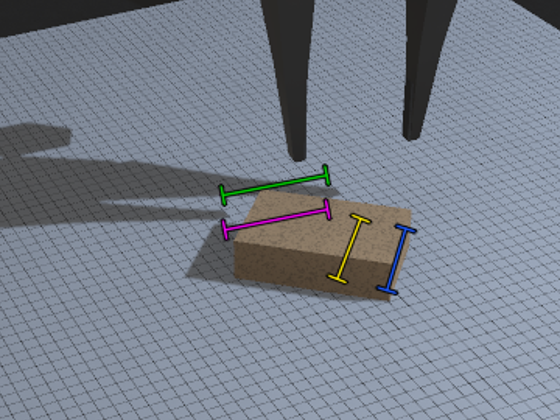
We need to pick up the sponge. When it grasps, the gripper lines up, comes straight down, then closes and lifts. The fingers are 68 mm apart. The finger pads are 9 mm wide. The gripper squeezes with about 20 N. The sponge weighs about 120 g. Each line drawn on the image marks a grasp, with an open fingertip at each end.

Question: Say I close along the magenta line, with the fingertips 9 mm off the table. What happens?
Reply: It slips out as the fingers close.
